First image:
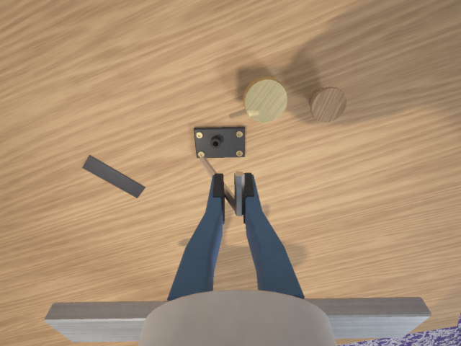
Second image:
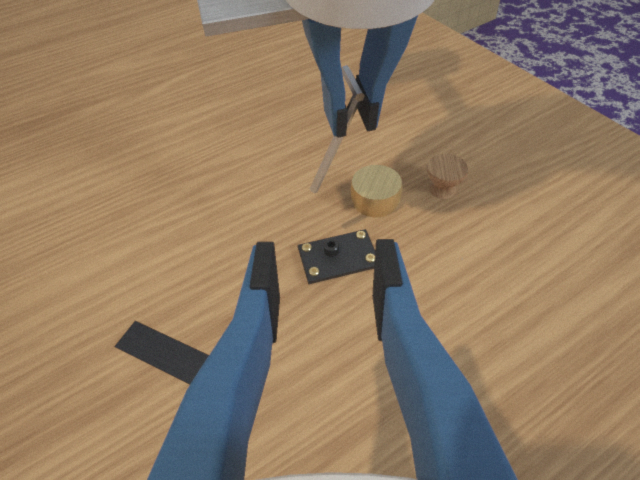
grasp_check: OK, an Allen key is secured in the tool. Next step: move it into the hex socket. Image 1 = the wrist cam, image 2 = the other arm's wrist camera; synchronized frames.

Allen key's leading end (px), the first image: (202, 158)
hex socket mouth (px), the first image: (215, 143)
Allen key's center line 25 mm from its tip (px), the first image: (213, 174)
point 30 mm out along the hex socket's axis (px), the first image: (213, 158)
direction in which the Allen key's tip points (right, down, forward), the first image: [-0.40, -0.47, 0.79]
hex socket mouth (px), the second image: (331, 244)
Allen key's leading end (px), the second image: (313, 190)
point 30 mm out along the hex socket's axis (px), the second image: (329, 213)
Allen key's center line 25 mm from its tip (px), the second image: (328, 157)
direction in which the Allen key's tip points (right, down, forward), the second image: [-0.35, 0.66, 0.67]
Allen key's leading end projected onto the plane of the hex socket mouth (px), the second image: (317, 238)
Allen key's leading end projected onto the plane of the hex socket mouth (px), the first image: (206, 136)

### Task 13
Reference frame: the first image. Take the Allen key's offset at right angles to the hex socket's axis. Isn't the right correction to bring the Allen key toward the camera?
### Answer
No

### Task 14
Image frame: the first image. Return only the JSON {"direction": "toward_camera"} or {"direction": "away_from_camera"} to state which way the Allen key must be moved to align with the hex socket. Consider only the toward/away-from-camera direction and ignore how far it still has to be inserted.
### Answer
{"direction": "away_from_camera"}

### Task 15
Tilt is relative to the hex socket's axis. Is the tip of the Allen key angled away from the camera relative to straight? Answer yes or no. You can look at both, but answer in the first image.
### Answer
yes

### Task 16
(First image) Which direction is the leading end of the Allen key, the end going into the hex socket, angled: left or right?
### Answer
left

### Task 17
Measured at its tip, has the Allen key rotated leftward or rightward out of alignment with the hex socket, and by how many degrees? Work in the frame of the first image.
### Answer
Leftward, 23°

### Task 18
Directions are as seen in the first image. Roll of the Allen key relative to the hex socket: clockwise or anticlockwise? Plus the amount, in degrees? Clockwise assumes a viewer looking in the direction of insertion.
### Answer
Can't tell exactly from this view: probably between 28° clockwise and 10° anticlockwise. A closer look or another angle would help.

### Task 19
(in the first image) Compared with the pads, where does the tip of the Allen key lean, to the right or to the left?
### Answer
left
